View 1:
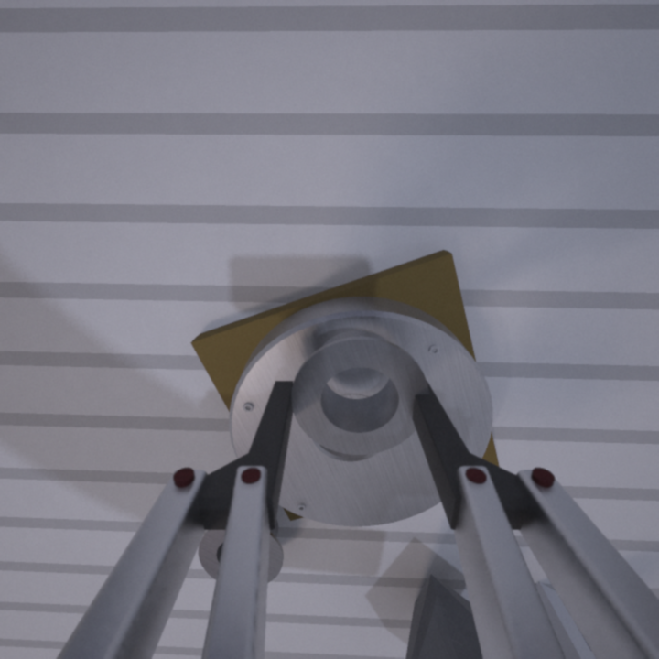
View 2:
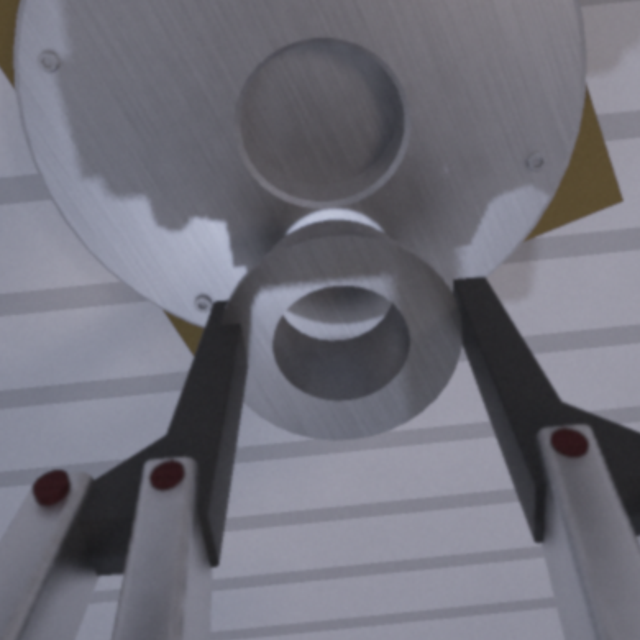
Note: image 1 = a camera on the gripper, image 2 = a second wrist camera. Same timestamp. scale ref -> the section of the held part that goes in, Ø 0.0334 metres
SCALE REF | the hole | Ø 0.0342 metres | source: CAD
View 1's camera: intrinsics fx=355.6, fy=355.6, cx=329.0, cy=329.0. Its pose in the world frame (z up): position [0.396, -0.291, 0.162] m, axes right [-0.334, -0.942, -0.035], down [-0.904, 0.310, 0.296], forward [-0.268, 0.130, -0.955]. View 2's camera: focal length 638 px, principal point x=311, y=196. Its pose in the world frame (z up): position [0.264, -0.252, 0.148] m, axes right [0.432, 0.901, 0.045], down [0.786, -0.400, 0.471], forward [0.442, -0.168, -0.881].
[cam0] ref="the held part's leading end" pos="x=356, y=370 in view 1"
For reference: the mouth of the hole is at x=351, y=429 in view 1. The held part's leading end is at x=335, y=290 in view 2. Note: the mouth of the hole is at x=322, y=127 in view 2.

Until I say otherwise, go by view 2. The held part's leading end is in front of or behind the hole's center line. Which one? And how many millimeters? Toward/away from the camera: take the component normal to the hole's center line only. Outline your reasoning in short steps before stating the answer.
View 2: leading end at x=335, y=290, hole at x=322, y=127
View 1: leading end at x=356, y=370, hole at x=351, y=429
Let g be the gap along the axis, d the offset away from view 2's camera, and s the offset to the right in view 2
s ≈ 0.6 mm
In view 2 it looks 34.8 mm out along the axis: 0.29 g + 0.96 d - 0.01 s = 34.8
In view 1 it looks -21.2 mm out along the axis: 0.62 g - 0.77 d - 0.11 s = -21.2
Solving: g = 8.0 mm, d = 33.9 mm
Final answer: Behind, 33.9 mm
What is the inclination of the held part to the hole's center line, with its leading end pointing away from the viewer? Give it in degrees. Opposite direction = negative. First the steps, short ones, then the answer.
If it were straight, the held part would be seen about 31° from end-on
It's seen about 31° from end-on
Its rear end leans 31 - 31 = 0°
Final answer: 0
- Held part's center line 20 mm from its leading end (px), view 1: x=359, y=401
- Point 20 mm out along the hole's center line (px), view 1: x=354, y=462
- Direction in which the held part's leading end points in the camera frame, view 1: [0.02, -0.40, 0.92]
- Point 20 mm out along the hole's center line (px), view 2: x=324, y=160
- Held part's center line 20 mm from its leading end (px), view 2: x=341, y=345
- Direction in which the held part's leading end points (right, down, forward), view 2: [-0.02, -0.38, 0.93]
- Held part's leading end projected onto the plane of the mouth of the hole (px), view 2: x=334, y=271
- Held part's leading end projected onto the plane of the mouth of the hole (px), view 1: x=355, y=360
